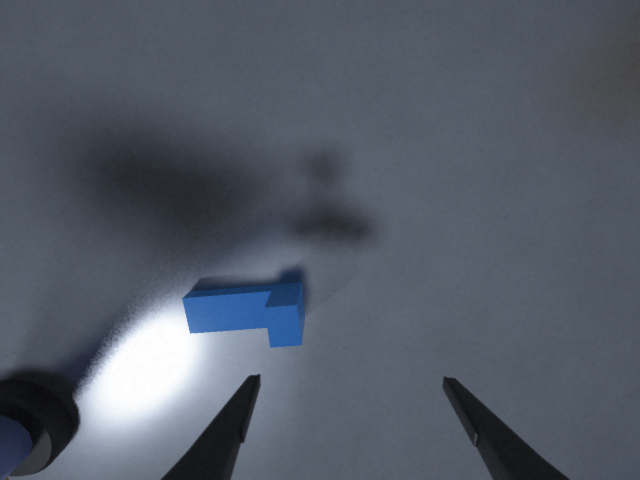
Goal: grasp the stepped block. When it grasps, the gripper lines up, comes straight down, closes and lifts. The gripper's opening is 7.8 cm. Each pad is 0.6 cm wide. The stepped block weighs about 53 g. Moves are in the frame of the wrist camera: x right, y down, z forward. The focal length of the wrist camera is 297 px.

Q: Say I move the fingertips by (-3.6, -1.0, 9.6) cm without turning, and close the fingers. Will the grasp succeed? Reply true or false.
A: true

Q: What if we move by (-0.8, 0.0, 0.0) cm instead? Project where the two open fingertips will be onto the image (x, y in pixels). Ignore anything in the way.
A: (242, 379) and (424, 381)

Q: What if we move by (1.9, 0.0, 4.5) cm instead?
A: (308, 343) and (442, 344)

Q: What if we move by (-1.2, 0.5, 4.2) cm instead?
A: (253, 353) and (390, 355)

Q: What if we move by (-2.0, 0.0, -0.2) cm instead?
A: (211, 382) and (396, 384)

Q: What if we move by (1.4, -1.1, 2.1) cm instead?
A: (297, 338) and (453, 340)

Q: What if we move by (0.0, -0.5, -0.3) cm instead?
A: (259, 371) and (445, 374)

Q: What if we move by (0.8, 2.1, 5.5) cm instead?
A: (292, 370) and (418, 372)

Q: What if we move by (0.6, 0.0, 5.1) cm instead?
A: (287, 339) and (416, 340)
